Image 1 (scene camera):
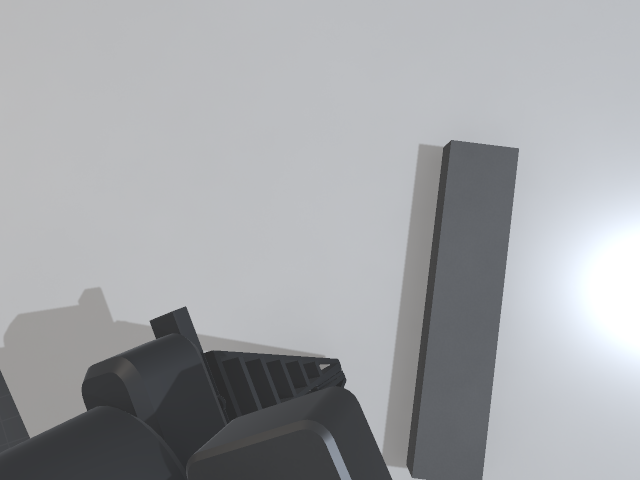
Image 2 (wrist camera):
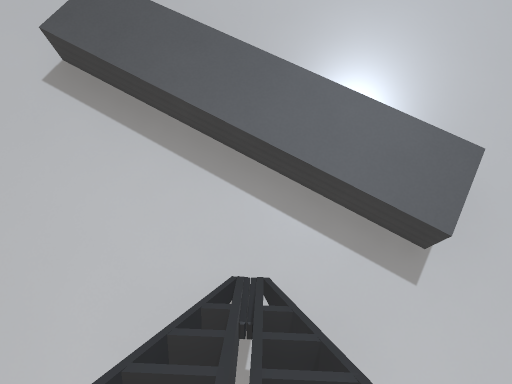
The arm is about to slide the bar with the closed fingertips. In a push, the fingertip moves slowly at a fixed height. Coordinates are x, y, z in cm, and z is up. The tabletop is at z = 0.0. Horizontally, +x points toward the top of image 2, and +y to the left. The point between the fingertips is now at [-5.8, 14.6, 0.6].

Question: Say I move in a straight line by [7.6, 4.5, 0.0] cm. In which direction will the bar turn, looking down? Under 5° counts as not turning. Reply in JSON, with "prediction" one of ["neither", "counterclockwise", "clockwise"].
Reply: {"prediction": "clockwise"}

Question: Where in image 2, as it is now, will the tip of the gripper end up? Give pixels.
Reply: [125, 66]

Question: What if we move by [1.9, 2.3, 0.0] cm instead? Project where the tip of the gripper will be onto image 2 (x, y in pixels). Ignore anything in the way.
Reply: [171, 216]

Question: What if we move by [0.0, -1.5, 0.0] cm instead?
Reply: [305, 284]
